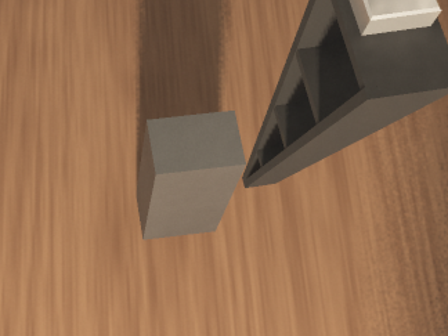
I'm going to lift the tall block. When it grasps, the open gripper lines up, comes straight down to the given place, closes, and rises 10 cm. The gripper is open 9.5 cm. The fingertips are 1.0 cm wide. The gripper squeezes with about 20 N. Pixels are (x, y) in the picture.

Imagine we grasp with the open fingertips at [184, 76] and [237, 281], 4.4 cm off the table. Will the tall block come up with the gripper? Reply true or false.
true
